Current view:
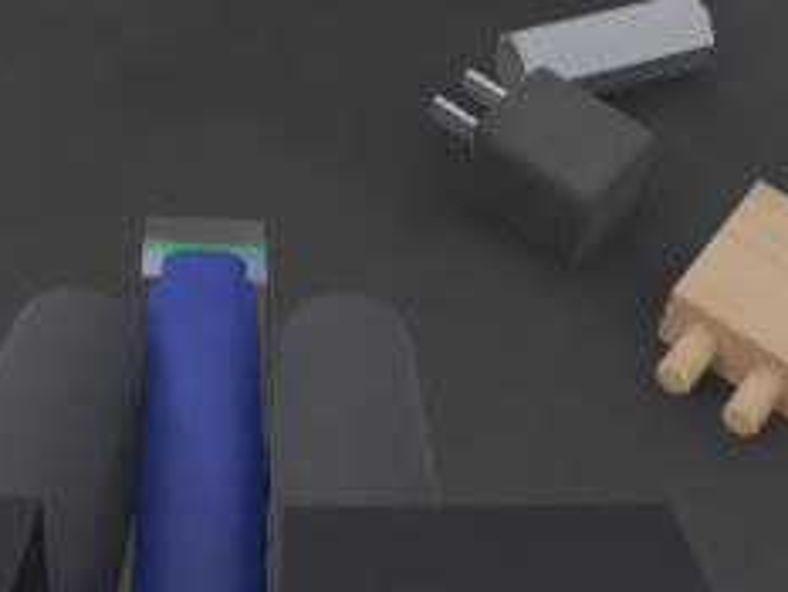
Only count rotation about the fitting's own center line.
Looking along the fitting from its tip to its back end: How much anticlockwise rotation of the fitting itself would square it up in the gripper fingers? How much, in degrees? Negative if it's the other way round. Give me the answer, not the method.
-4
